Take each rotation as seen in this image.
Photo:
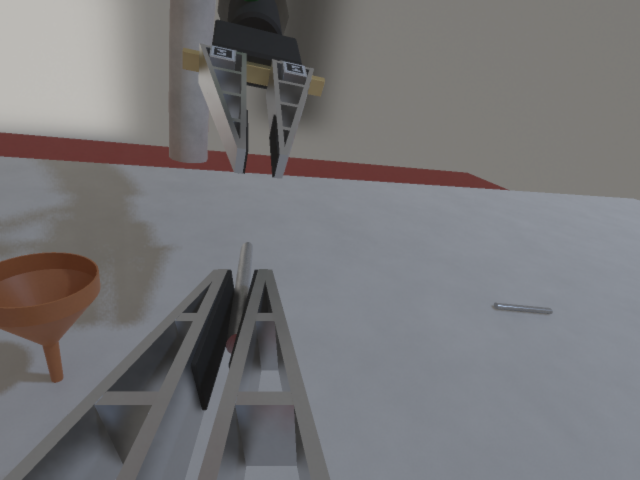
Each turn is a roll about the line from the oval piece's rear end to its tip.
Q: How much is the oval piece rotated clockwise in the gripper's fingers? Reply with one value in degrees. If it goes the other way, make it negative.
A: 21.4
